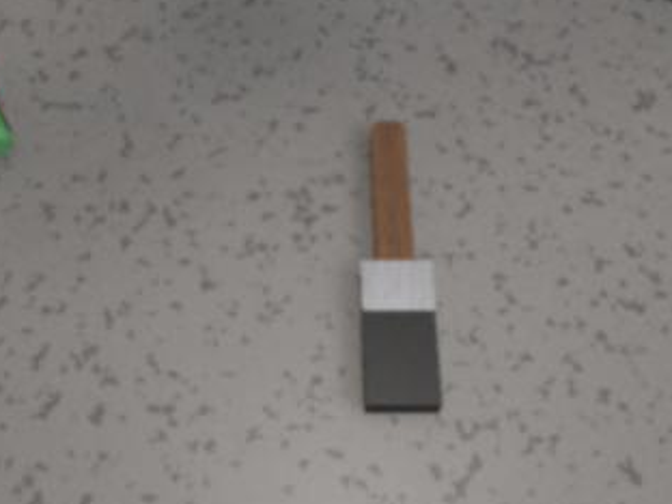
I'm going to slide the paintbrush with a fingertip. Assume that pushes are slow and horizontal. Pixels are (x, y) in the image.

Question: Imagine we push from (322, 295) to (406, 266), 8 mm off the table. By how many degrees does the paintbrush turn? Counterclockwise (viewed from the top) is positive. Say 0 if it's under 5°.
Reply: 0
